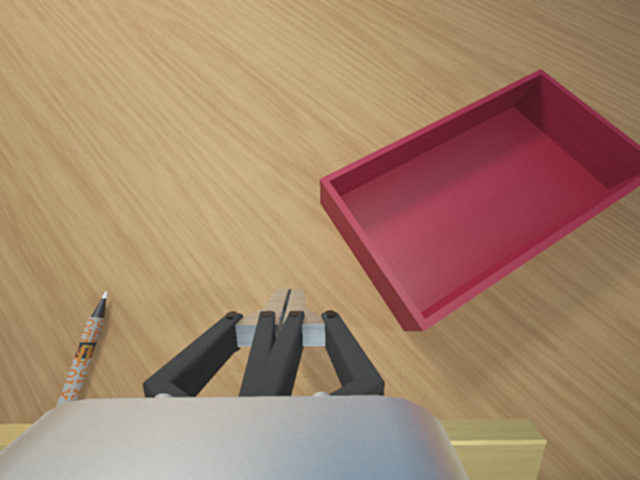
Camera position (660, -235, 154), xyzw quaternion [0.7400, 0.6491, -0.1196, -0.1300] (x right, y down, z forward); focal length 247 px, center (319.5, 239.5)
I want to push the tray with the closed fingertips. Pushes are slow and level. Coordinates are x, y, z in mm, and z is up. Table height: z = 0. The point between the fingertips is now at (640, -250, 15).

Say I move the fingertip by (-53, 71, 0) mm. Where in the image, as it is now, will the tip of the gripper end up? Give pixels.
(393, 198)

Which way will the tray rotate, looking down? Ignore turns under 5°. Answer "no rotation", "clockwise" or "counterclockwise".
clockwise

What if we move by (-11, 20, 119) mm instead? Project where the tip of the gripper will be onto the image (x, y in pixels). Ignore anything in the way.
(332, 53)
